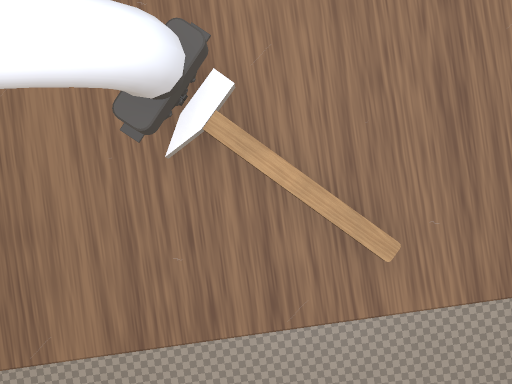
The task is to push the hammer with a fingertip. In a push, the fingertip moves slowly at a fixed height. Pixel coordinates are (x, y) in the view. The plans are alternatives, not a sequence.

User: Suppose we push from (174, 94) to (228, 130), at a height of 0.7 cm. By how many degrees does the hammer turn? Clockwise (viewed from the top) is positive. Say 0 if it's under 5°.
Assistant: 0

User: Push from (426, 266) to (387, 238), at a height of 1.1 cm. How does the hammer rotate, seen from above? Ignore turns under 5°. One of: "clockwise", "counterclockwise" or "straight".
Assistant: straight

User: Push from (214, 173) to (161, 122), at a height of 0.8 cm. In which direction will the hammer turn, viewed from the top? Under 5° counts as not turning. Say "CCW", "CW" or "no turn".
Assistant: CW

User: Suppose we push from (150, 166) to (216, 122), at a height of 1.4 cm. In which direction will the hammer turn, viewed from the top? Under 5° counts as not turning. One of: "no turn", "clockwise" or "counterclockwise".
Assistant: counterclockwise

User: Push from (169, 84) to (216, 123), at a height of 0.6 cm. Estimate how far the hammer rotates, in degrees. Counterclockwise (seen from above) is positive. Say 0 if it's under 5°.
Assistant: 0

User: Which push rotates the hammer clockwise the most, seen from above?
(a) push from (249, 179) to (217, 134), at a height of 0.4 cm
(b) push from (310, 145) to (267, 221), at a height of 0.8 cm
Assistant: (b)
